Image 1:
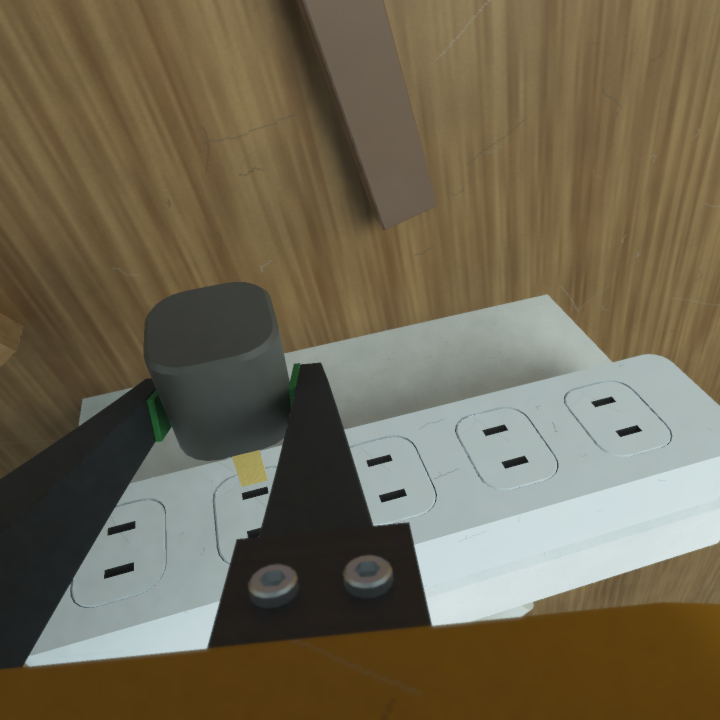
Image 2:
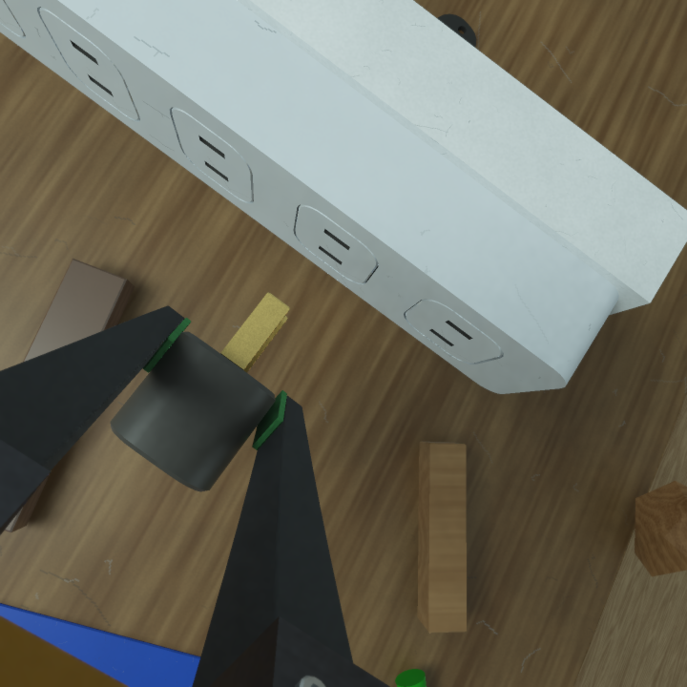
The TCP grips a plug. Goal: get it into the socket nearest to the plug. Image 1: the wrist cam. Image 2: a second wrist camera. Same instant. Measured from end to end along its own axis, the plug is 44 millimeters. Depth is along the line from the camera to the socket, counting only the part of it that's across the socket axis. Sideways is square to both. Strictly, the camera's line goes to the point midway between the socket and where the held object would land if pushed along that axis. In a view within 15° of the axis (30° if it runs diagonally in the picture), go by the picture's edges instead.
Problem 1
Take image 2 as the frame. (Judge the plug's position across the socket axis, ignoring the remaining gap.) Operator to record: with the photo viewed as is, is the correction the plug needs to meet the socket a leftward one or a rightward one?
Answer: Rightward
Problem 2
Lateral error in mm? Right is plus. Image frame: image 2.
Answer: -2.1 mm
